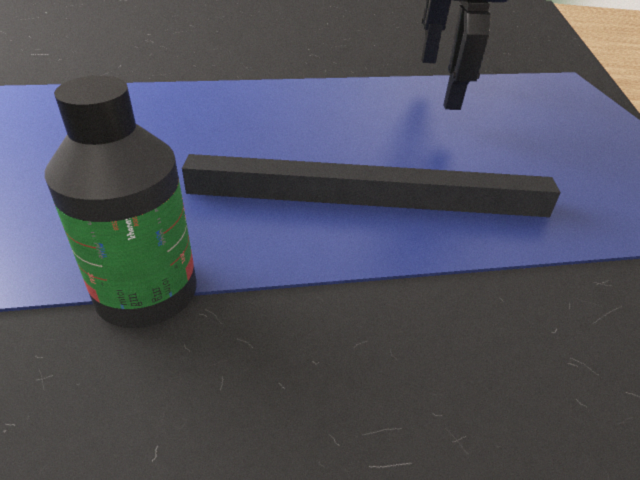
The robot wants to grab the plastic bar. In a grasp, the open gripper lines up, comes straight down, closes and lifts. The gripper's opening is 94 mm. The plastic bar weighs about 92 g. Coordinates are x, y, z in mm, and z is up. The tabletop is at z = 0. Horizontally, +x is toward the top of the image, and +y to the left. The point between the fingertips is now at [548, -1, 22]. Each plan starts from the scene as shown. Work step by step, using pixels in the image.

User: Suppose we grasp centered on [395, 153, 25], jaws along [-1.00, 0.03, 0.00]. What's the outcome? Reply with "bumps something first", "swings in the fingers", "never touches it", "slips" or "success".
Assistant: Open fingertips: [248, 201] and [266, 127]
Their height above the table: 25 mm
Way in: clear.
Between the pads: nothing. They close 4 mm short of it.
Answer: never touches it

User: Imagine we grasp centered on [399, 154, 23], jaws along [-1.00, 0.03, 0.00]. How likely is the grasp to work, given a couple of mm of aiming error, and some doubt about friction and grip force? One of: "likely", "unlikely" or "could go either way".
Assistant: Open fingertips: [247, 200] and [265, 127]
Their height above the table: 23 mm
Way in: clear.
Between the pads: nothing. They close 2 mm short of it.
Answer: unlikely

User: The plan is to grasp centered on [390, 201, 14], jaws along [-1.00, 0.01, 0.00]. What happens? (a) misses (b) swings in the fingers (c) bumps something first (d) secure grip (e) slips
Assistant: Open fingertips: [171, 218] and [200, 142]
Their height above the table: 14 mm
Way in: a finger hits the bottle at [125, 127].
Answer: c

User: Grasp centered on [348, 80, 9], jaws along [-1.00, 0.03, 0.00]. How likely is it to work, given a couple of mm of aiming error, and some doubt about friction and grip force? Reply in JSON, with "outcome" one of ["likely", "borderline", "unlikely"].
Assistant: Open fingertips: [369, 278] and [363, 184]
Their height above the table: 9 mm
Way in: a finger hits the plastic bar at [374, 165].
Answer: {"outcome": "unlikely"}

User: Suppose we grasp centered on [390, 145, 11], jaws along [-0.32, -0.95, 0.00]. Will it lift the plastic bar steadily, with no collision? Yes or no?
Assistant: Open fingertips: [208, 169] and [334, 197]
Their height above the table: 11 mm
Way in: a finger hits the plastic bar at [191, 159].
Answer: No
